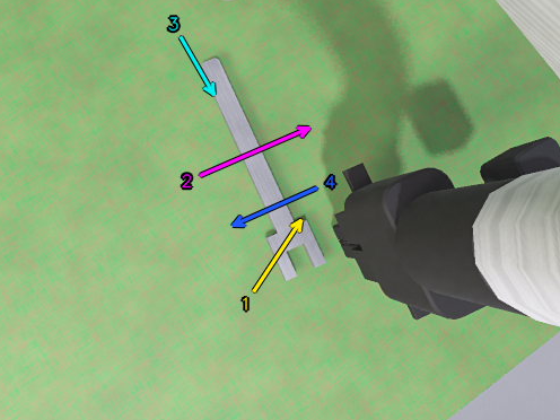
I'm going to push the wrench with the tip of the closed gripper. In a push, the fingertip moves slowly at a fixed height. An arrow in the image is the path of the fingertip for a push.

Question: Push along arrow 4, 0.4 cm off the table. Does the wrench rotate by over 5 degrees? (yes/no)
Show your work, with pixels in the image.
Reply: The push goes from (316, 188) to (233, 224).
In the image, it goes mostly left.
The center of mass is at (259, 173).
The push's line passes below the center of mass.
Pushing left, below the center of mass, turns it clockwise.
Answer: yes
